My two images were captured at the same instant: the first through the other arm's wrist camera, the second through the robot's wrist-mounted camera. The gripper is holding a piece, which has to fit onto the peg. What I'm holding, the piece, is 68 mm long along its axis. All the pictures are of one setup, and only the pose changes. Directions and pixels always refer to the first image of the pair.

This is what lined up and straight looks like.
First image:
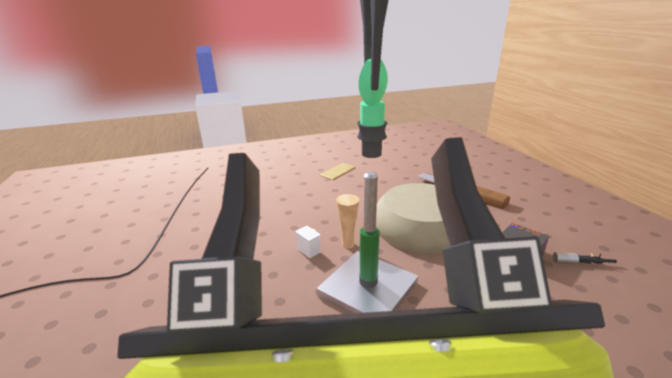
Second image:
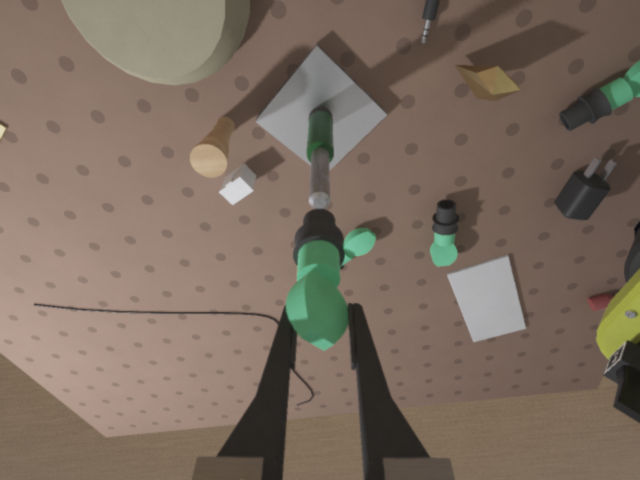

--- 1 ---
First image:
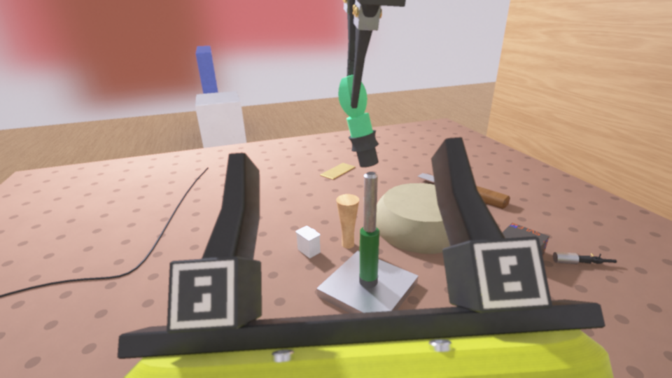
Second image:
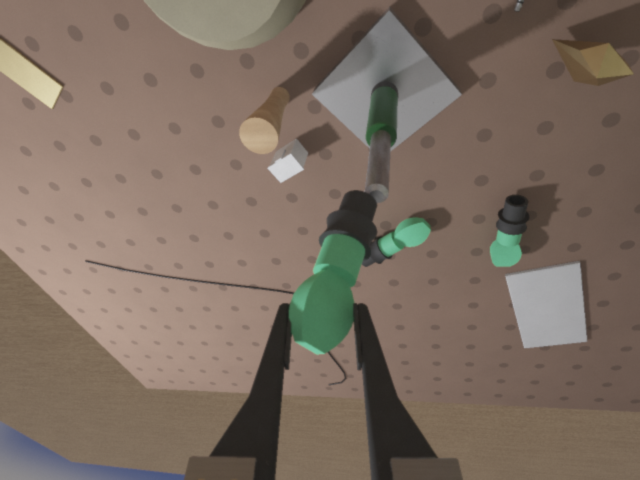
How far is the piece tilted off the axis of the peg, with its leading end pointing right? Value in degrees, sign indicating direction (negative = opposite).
14

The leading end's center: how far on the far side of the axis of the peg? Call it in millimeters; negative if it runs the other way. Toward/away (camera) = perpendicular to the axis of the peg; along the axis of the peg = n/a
6.6

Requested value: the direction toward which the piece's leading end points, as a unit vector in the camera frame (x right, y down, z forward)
[0.25, 0.92, 0.31]

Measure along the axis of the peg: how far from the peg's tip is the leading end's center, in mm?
4.6 mm

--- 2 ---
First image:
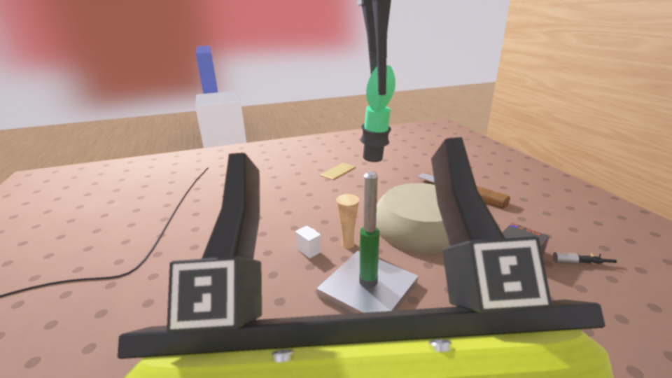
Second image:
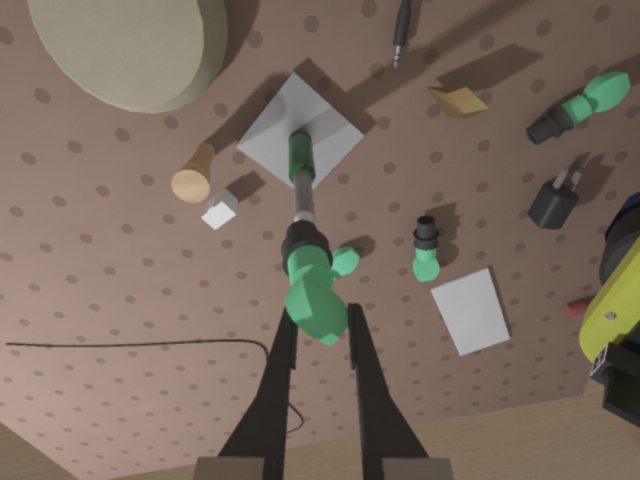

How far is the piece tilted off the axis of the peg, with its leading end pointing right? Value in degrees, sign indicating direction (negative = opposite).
-5

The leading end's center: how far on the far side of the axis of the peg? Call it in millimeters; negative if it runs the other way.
2.1

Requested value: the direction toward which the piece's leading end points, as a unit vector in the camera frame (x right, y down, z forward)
[-0.05, 0.85, 0.52]

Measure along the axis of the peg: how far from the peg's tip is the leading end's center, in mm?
11.9 mm
